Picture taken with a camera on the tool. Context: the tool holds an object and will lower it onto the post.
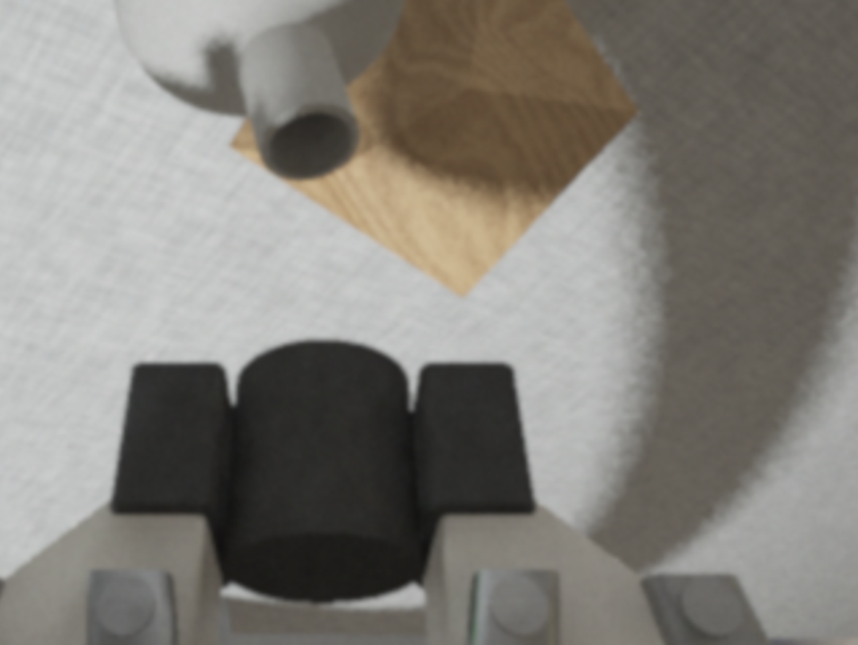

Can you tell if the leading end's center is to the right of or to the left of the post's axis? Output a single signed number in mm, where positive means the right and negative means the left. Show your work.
Leading end at x=322, y=385, post at x=310, y=145
Gap along the axis ≈ 34.2 mm
Pushed straight on, it lands at x=265, y=165
Its miss has a component of 48.5 px to the left
Scale that way ≈ 7.64 px/mm
Offset = 48.5 / 7.64 = 6.3 mm
=> -6.3
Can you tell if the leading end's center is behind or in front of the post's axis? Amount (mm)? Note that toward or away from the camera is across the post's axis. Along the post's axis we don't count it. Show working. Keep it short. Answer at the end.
Leading end at x=322, y=385, post at x=310, y=145
Gap along the axis ≈ 34.2 mm
Pushed straight on, it lands at x=265, y=165
Its miss has a component of 7.5 px away from the viewer
Scale that way ≈ 5.46 px/mm
Offset = 7.5 / 5.46 = 1.4 mm
=> Behind, 1.4 mm
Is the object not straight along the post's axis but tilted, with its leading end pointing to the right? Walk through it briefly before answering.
Leading end at x=322, y=385
20 mm back along its center line: x=322, y=570
If it were straight, that would be at x=369, y=564
The difference has a component of 45.9 px to the left
At about 10.65 px/mm, that's 45.9 / 10.65 = 4.3 mm
Its rear end leans asin(4.3 / 20) = 12° that way, so its leading end points to the right
=> Yes
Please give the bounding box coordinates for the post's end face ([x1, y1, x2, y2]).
[259, 104, 361, 182]
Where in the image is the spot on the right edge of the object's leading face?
x=409, y=377
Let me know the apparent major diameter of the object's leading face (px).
174 px
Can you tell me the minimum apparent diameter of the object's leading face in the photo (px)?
90 px
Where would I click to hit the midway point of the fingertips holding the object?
x=322, y=412
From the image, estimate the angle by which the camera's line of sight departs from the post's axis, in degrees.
45°
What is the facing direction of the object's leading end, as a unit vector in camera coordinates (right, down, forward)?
[0.00, -0.78, 0.62]
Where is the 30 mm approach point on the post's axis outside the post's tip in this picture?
x=368, y=331
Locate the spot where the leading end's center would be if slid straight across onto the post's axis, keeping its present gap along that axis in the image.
x=377, y=363
